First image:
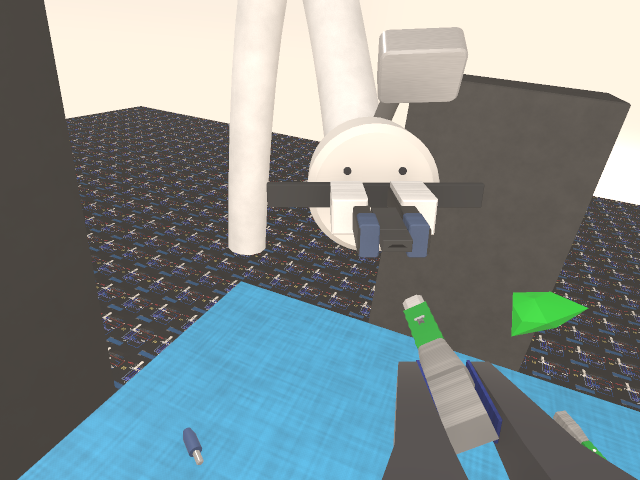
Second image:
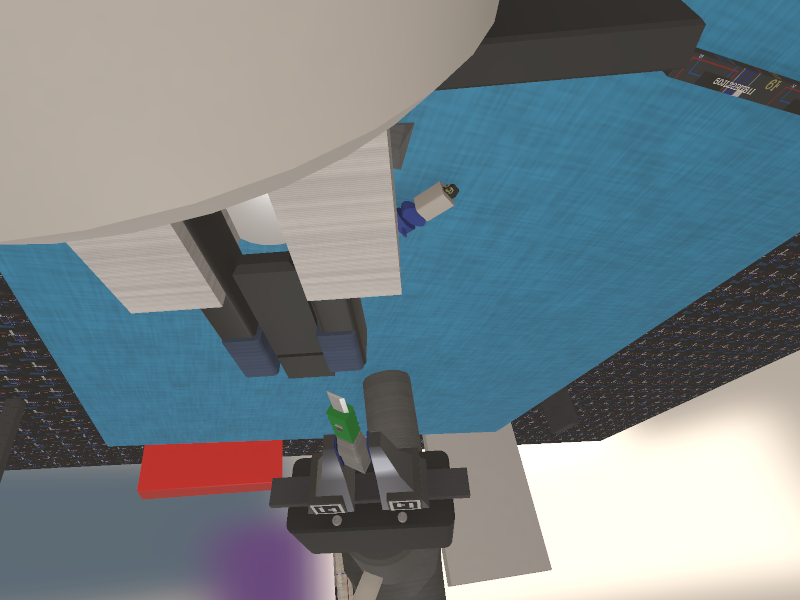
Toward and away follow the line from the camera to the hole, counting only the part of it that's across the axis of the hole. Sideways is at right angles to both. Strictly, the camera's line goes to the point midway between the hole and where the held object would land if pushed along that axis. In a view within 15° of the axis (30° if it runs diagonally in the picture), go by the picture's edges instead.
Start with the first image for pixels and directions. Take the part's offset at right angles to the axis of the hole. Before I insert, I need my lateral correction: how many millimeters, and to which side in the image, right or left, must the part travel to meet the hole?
3 mm, right
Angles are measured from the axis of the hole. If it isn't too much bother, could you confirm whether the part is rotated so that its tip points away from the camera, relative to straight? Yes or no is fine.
Yes
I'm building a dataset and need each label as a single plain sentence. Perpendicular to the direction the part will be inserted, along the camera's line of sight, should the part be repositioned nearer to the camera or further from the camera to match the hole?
It should be repositioned nearer to the camera.
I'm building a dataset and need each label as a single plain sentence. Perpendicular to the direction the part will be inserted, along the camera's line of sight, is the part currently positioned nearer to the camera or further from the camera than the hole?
It is positioned further from the camera.
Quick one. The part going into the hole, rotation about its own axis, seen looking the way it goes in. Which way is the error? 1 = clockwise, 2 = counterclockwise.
2
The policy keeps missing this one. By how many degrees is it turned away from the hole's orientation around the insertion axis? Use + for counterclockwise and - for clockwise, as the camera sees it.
27°
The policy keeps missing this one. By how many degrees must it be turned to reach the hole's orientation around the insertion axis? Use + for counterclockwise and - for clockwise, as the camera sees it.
-27°
